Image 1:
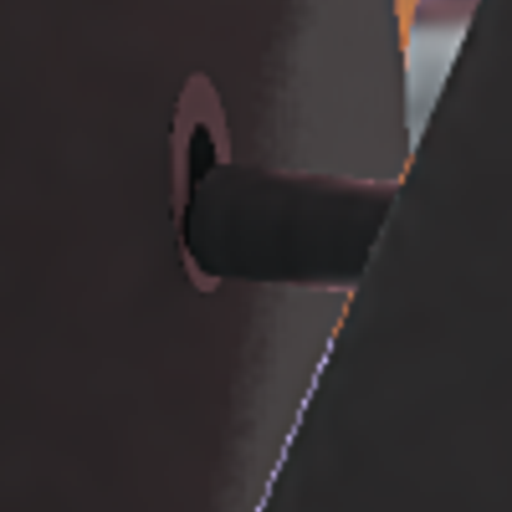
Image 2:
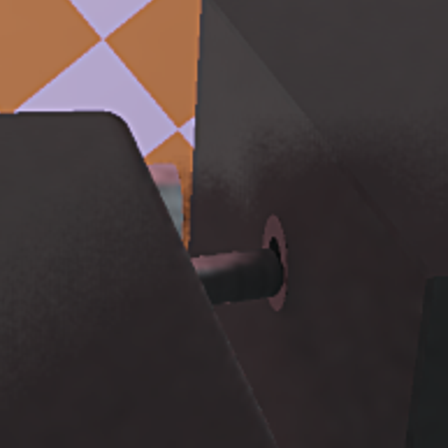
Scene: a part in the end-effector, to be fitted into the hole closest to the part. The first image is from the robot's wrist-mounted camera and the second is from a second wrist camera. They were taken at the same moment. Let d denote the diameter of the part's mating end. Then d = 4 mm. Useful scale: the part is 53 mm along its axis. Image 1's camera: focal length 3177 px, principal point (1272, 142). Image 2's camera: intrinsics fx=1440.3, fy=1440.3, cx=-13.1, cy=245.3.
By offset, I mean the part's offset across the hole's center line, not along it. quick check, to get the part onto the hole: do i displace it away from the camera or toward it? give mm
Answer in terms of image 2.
away from the camera, 2 mm
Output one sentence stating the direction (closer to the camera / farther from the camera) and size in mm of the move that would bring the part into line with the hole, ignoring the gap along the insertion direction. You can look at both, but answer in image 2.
Move it 2 mm farther from the camera.
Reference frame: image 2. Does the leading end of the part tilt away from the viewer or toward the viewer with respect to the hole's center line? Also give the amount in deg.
Away, 15 degrees
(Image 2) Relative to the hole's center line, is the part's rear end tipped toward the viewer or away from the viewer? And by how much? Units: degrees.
Toward, 15 degrees
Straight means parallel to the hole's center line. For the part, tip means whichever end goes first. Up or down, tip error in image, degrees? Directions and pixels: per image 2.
Up 5°
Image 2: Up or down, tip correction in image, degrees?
Down 5°
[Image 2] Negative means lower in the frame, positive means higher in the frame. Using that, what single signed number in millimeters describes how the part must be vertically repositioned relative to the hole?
+1 mm
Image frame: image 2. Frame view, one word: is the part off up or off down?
down
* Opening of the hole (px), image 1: (201, 183)
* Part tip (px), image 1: (203, 217)
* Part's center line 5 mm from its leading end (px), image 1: (333, 233)
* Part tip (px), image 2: (275, 271)
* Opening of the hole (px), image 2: (275, 262)
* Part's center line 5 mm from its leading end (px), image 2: (220, 279)
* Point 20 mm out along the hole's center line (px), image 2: (33, 272)
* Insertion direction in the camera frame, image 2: [1.00, -0.04, 0.06]
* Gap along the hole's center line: 1 mm
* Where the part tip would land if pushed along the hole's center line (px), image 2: (282, 271)
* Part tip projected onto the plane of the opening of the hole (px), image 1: (187, 218)
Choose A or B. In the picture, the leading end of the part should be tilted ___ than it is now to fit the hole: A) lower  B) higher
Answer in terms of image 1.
A
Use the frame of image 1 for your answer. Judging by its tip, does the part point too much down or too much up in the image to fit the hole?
up
